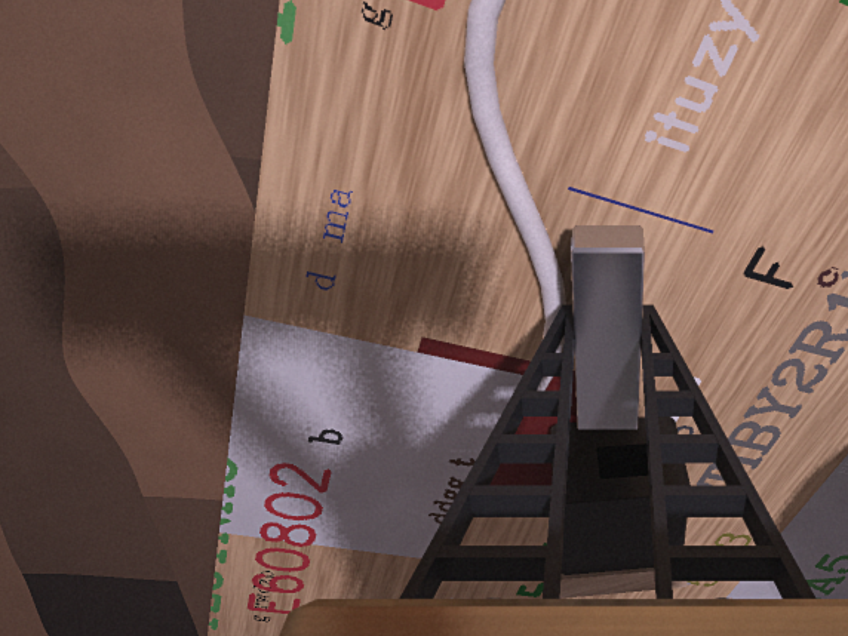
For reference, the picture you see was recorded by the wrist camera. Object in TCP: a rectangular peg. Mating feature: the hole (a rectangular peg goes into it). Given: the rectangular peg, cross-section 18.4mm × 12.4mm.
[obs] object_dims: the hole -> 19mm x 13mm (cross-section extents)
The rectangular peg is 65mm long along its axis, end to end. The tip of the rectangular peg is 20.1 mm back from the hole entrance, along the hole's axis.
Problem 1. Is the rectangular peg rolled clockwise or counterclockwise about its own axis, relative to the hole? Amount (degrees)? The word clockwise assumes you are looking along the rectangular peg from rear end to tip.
clockwise, 5°

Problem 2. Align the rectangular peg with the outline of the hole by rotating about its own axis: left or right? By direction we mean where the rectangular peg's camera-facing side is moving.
right

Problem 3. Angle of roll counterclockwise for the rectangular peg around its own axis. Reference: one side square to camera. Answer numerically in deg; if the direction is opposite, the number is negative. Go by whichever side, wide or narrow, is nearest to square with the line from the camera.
0

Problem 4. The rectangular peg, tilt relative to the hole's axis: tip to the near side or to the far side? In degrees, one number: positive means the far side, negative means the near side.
0

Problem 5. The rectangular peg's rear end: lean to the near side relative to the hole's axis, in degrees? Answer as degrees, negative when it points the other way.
0
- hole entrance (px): (627,460)
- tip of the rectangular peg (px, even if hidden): (607,416)
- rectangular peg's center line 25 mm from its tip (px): (607,355)
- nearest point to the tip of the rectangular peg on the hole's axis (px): (628,417)
